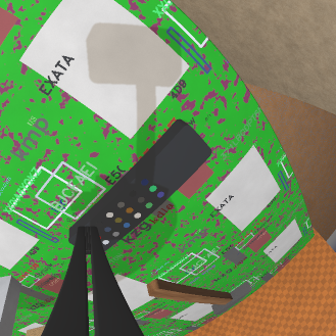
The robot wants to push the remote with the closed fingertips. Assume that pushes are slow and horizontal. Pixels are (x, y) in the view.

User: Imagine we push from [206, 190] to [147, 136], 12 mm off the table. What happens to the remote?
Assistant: It slides, and turns counterclockwise by about 40° (seen from above).
